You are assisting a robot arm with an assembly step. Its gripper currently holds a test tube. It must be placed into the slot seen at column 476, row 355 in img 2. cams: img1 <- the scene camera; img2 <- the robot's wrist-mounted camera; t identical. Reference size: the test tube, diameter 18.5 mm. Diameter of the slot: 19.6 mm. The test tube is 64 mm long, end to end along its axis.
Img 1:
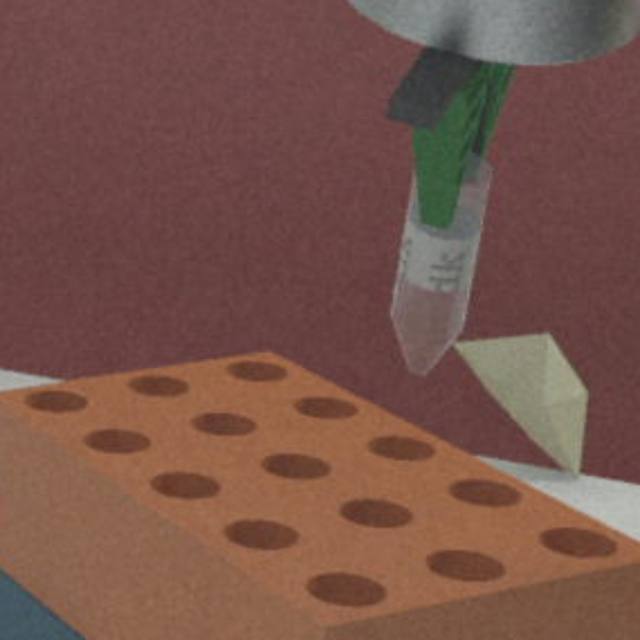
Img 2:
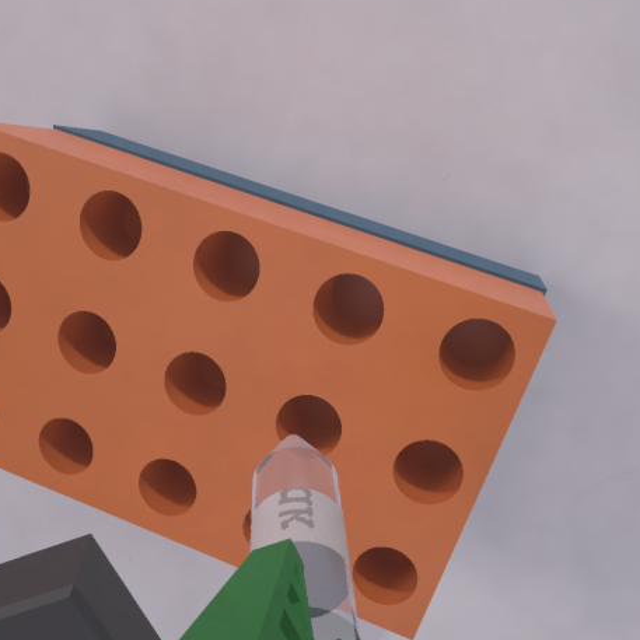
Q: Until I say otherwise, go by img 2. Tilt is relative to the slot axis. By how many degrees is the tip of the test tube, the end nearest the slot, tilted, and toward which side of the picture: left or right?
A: 18° to the left
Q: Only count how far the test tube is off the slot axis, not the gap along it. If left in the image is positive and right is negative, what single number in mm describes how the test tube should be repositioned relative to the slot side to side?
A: -33 mm
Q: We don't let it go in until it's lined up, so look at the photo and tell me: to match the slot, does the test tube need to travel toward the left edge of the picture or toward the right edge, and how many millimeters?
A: Toward the right edge, 33 mm
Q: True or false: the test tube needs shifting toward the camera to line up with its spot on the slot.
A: True
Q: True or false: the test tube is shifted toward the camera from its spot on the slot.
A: False
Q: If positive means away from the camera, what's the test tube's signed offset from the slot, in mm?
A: +27 mm
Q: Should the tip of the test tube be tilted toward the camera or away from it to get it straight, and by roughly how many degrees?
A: Away from the camera, 6°
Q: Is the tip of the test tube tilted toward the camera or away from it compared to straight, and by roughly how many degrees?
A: Toward the camera, 6°
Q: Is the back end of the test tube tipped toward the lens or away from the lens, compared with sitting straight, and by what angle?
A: Away from the lens, 6°
